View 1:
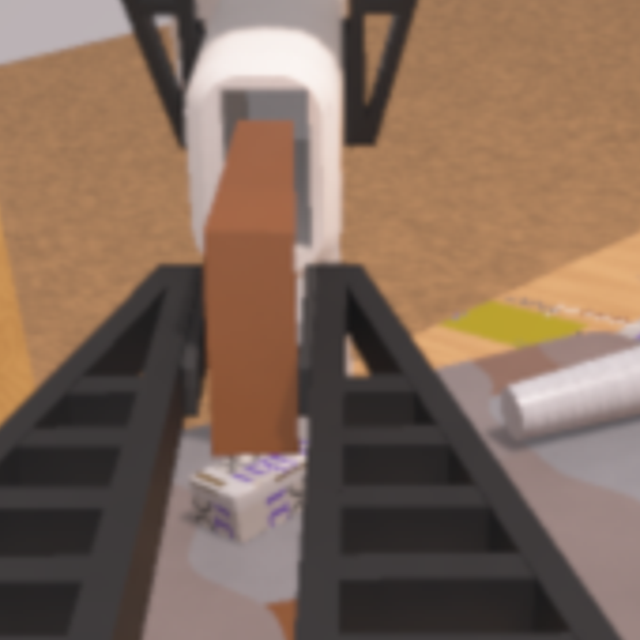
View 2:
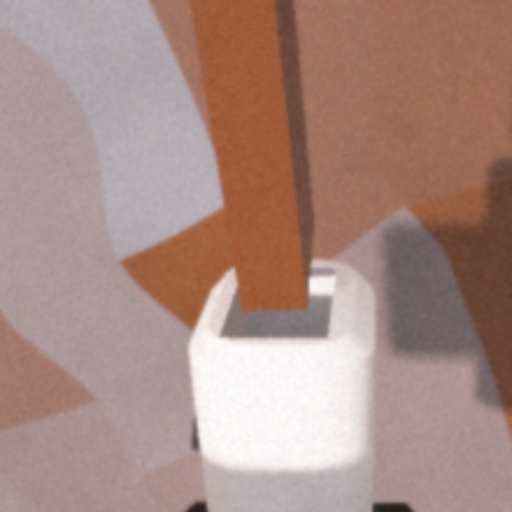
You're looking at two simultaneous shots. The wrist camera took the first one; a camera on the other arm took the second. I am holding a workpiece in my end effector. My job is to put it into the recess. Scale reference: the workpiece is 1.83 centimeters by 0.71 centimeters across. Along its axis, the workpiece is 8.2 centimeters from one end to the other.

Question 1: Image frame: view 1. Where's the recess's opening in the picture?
(267, 171)

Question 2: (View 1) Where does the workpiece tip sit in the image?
(267, 191)

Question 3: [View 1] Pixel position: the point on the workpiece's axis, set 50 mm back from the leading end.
(260, 266)

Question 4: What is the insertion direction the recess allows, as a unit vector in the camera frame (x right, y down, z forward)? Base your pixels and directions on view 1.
[-0.01, -0.48, 0.88]

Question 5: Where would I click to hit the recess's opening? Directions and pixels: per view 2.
(282, 300)

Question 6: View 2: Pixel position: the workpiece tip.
(280, 265)

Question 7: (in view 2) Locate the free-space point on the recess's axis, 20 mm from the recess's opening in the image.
(272, 110)

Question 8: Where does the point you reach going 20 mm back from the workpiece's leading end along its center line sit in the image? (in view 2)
(257, 82)

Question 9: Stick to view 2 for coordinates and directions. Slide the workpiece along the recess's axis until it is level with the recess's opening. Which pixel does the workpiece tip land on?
(281, 295)

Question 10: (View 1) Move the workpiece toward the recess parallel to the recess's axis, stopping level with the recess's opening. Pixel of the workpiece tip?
(268, 181)

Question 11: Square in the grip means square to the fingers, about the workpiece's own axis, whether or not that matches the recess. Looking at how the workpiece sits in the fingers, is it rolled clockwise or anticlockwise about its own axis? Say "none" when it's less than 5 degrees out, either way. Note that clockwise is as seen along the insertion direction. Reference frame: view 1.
none

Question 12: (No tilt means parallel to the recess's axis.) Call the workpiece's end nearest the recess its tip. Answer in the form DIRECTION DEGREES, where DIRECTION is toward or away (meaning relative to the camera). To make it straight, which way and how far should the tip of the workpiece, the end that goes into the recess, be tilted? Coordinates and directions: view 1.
toward 13

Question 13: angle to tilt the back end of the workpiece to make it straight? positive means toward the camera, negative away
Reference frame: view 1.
-13°

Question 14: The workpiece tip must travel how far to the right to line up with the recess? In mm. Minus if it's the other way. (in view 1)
0

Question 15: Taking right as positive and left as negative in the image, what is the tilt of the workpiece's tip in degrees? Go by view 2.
4°

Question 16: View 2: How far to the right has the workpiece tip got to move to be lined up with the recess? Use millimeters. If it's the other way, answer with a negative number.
0
